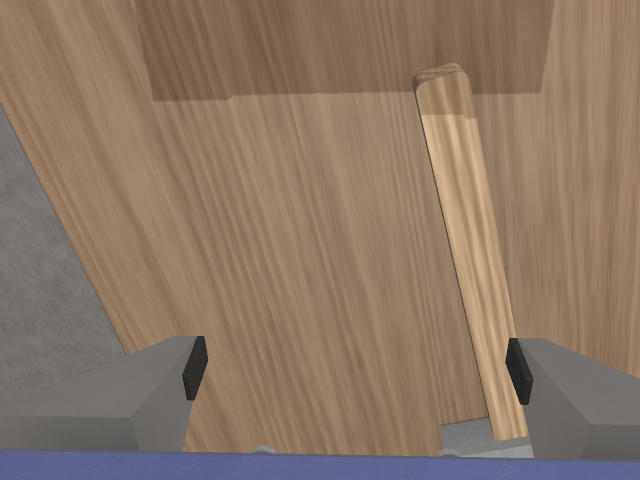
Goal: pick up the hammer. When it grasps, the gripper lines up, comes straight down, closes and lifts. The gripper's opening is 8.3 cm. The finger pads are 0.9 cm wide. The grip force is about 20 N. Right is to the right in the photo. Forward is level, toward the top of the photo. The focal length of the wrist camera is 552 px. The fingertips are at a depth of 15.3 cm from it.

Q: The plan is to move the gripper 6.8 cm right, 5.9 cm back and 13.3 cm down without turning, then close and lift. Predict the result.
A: It swings in the fingers, since they grip too far from its center of mass.

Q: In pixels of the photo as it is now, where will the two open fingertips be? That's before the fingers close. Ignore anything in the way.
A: (398, 275) and (556, 275)

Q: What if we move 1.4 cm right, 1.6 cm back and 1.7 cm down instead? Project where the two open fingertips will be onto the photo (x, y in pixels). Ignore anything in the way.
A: (267, 353) and (530, 355)

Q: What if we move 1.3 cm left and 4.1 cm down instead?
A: (195, 269) and (436, 269)
